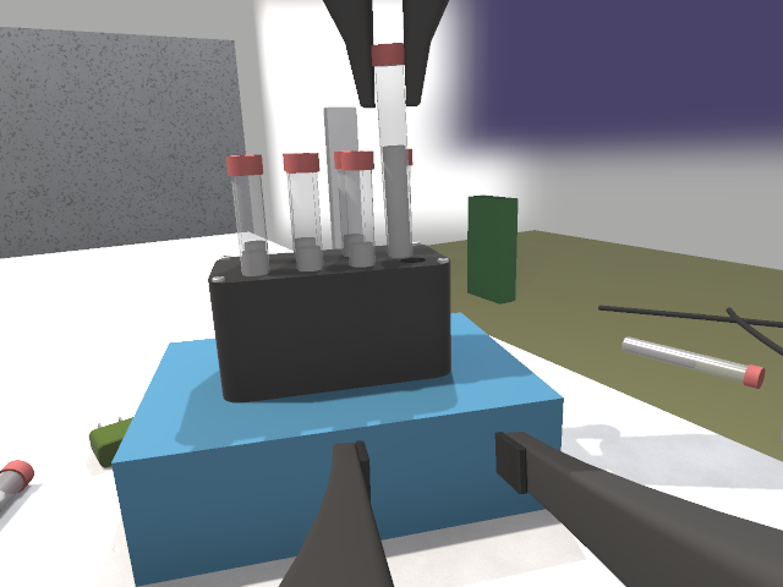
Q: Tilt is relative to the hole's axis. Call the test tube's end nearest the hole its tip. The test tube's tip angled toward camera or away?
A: away
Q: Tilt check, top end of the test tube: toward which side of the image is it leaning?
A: Left
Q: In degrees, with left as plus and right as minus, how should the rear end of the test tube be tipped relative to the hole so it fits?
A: -2°
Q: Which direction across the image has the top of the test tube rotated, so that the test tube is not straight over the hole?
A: Left
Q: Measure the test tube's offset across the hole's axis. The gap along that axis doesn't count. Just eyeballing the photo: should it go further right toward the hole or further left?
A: It should go further right.
